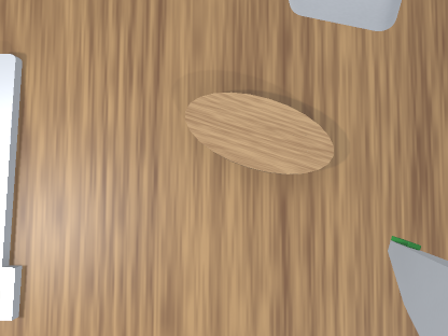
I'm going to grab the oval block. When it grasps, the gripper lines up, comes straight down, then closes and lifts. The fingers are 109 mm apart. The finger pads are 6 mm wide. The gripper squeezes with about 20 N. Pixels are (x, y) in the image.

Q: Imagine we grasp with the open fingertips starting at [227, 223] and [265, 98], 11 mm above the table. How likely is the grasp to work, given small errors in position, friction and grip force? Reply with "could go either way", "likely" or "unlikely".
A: could go either way
